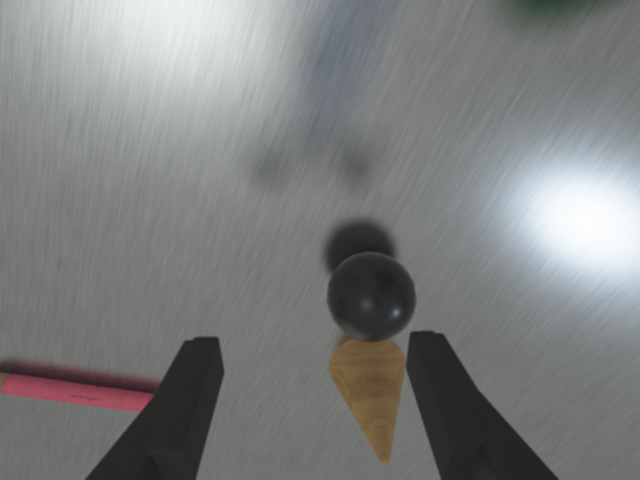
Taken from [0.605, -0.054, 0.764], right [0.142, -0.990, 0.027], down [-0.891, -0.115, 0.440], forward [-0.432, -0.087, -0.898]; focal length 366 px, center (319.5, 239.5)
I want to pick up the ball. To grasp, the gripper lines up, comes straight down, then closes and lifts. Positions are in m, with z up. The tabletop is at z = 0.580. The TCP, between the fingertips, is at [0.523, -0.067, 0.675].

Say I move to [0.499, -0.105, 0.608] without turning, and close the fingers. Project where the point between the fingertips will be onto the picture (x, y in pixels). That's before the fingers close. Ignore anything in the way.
[379, 301]

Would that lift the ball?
Yes.
